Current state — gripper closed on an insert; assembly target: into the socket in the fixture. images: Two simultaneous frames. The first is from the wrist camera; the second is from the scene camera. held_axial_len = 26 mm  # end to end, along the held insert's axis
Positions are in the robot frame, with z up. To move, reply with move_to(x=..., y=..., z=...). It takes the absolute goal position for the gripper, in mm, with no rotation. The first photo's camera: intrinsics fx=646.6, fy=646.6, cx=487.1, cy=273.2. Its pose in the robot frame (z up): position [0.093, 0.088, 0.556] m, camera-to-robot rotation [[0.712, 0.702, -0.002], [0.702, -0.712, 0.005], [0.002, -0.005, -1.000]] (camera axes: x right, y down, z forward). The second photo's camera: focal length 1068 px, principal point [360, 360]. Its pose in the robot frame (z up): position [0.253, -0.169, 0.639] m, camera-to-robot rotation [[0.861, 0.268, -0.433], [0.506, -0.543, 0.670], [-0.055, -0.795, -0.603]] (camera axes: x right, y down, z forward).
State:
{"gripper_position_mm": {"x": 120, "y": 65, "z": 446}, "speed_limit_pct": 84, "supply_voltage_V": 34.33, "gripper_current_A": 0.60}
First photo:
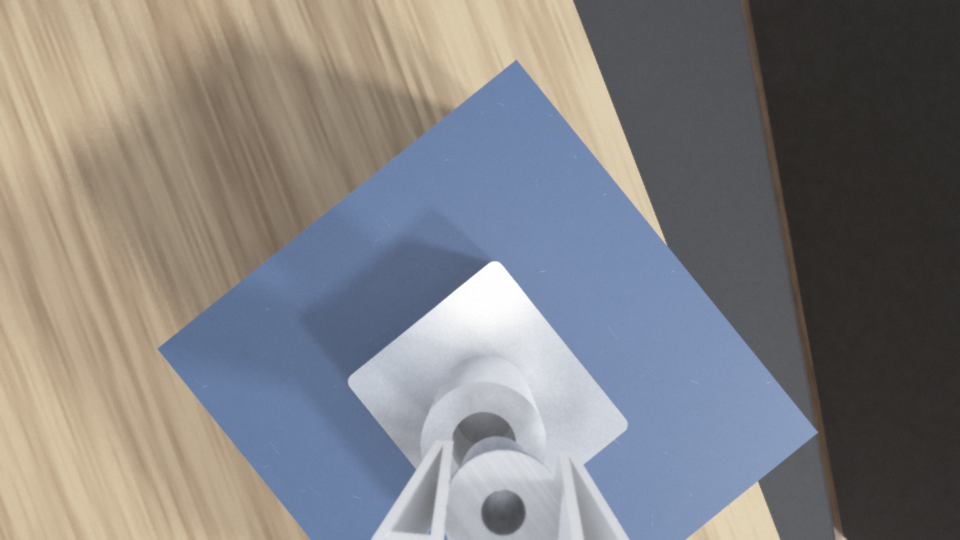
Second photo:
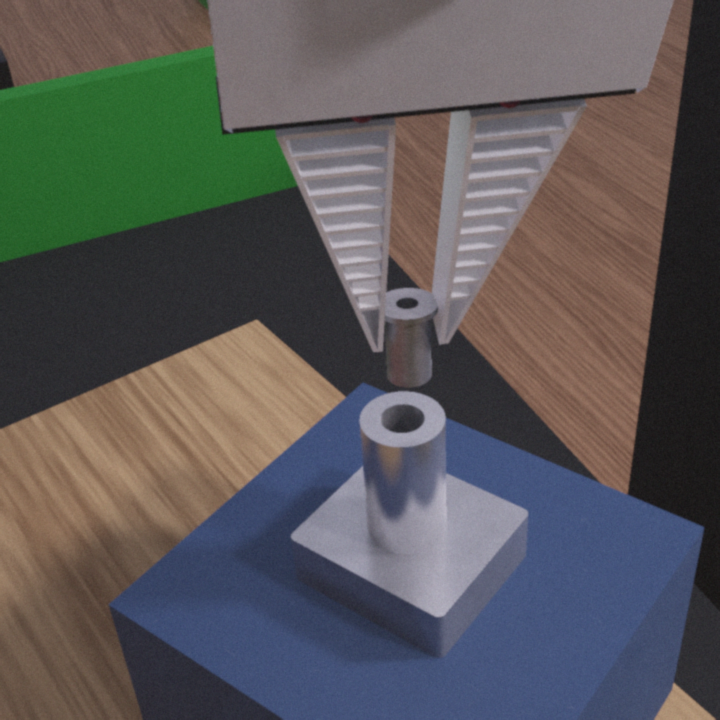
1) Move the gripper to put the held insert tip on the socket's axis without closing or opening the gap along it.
move_to(x=118, y=64, z=446)

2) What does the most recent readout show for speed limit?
84%

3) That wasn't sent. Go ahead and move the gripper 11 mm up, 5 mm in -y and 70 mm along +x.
move_to(x=190, y=60, z=457)
